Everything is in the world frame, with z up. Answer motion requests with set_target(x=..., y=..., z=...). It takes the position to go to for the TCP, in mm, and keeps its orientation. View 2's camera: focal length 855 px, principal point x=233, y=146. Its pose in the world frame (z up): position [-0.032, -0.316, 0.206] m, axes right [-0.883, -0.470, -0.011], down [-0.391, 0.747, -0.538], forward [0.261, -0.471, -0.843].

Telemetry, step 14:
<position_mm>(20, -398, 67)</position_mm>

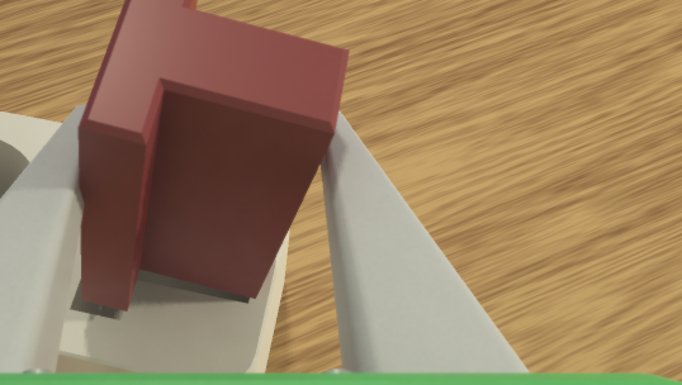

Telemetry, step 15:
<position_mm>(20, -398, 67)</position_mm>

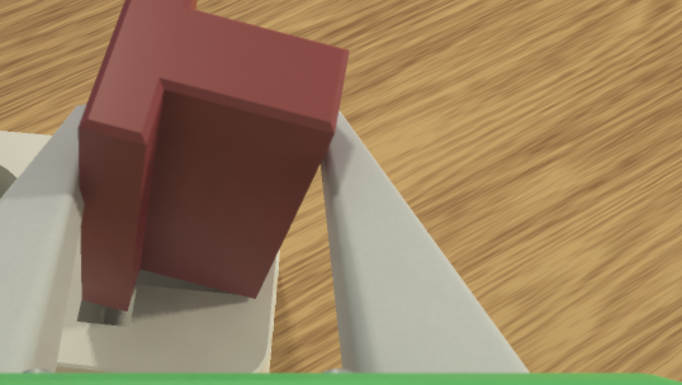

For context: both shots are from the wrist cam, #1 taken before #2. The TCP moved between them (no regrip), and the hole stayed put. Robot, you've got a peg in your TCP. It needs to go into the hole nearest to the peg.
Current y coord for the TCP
-398 mm
